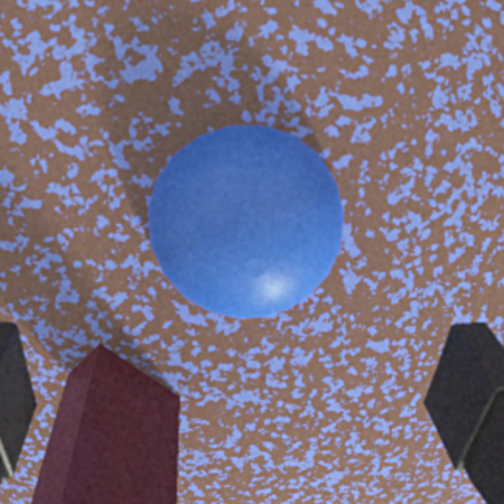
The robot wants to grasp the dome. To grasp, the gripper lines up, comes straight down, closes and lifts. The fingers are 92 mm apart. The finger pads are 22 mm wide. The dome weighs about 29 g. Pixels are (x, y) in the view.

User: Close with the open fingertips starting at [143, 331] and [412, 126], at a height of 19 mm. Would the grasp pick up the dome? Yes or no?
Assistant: No
